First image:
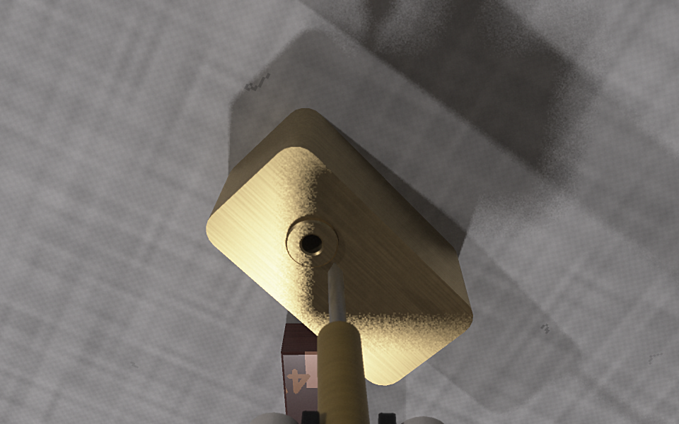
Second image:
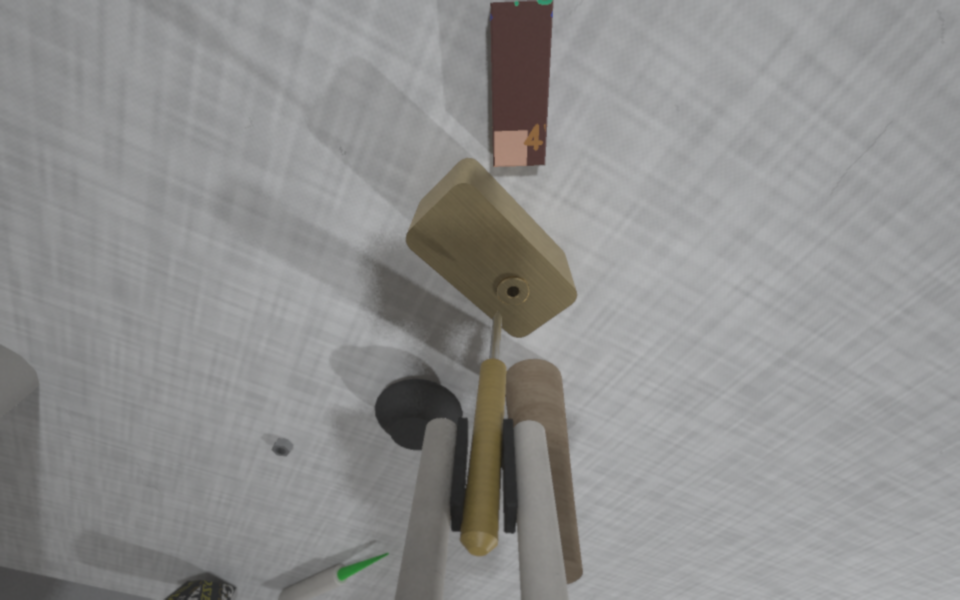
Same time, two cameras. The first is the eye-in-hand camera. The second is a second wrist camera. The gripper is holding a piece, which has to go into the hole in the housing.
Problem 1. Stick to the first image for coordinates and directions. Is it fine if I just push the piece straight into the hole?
Not yet. Tilt the piece's rear end 3° left, pivoting on its tip. Move the piece 5 mm left and 1 mm to the far side. Then slide it straight in.

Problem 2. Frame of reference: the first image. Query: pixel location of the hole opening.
[311, 244]

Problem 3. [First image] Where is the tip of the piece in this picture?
[334, 263]

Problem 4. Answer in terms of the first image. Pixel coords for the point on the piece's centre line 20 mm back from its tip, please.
[337, 315]

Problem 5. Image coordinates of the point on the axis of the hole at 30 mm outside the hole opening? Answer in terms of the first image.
[301, 321]

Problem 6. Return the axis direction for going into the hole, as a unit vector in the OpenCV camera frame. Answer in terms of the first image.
[0.03, -0.41, 0.91]

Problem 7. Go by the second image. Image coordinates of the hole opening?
[513, 292]

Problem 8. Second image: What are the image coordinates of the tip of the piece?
[498, 310]

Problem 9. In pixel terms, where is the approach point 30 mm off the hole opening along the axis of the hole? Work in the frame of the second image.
[517, 347]

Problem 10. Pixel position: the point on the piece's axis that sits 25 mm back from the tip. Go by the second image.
[493, 362]

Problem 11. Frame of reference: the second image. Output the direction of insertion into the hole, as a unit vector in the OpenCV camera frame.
[0.03, -0.55, 0.83]

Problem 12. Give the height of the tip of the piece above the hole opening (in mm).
10 mm

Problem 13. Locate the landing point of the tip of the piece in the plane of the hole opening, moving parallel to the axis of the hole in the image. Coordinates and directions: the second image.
[498, 294]

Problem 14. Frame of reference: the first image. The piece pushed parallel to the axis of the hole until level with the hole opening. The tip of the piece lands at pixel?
[336, 241]

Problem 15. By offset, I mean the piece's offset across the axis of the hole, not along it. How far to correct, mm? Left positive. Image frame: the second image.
-5 mm

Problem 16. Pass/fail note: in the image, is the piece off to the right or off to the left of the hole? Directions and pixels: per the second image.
Off to the left
